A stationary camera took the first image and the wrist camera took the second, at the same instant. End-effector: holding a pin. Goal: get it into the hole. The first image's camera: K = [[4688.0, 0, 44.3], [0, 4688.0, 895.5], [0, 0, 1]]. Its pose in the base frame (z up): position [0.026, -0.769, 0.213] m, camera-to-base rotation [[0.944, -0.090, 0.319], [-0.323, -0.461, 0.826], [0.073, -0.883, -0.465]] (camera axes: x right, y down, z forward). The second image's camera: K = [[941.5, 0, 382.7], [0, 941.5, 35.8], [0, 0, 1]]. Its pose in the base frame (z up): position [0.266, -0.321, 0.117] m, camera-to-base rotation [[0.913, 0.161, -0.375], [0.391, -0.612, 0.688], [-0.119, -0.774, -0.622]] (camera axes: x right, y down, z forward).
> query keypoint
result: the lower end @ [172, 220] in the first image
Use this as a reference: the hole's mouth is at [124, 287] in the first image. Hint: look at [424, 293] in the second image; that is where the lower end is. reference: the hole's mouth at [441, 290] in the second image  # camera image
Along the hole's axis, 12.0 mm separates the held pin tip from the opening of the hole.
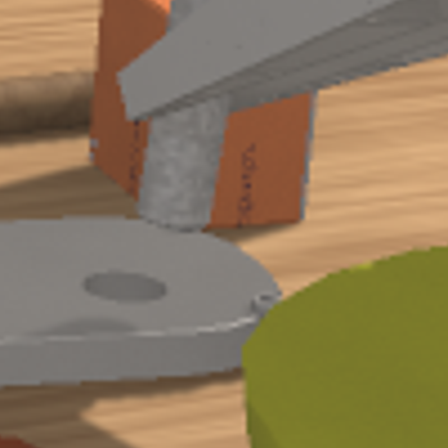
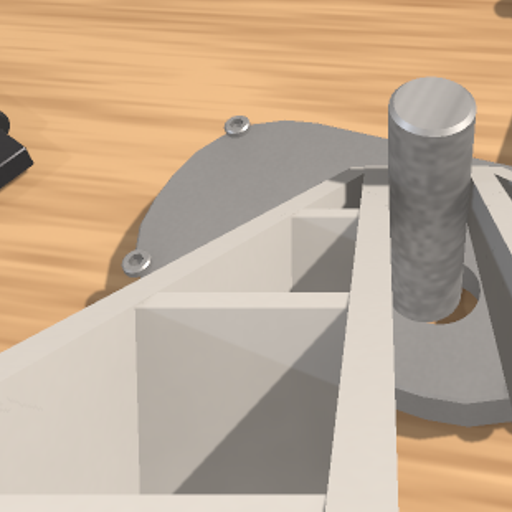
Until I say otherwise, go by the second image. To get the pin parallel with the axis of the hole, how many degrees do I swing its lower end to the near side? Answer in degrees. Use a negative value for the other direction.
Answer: 0
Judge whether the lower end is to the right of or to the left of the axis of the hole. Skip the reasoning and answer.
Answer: Left
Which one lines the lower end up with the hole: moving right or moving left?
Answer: Right
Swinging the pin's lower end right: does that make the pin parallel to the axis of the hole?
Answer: Yes
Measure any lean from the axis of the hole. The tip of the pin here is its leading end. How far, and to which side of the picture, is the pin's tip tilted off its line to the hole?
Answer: 7° to the left
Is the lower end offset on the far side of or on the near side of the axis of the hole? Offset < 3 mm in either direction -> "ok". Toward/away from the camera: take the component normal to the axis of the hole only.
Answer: Near side
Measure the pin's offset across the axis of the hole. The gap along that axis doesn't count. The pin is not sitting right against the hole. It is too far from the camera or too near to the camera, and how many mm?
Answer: Too near to the camera, by 8.8 mm.
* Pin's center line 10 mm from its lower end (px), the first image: [185, 141]
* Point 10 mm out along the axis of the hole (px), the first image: [131, 211]
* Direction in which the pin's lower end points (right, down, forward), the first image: [-0.15, 0.91, 0.38]
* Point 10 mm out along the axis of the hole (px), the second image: [435, 245]
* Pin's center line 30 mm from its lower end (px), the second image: [432, 116]
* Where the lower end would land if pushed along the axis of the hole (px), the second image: [432, 348]
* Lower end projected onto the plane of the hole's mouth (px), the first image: [163, 311]
